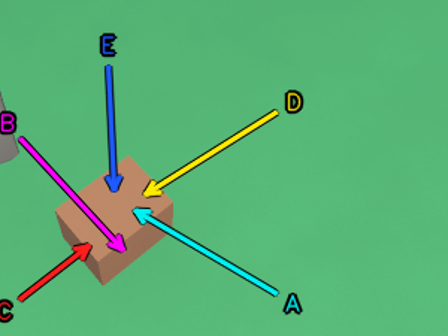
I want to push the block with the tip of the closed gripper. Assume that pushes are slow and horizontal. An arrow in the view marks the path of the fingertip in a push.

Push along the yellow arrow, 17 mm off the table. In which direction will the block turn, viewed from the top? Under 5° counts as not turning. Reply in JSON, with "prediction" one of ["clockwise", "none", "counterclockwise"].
{"prediction": "none"}
